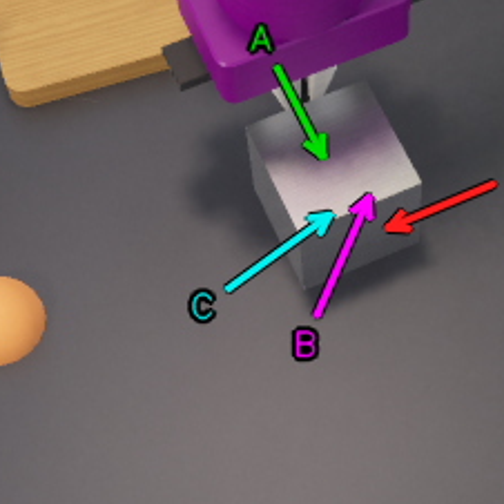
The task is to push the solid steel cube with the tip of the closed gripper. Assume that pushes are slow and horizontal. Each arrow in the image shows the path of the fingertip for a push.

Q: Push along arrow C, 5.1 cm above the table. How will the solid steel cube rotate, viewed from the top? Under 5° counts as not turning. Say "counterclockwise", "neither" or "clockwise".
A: counterclockwise
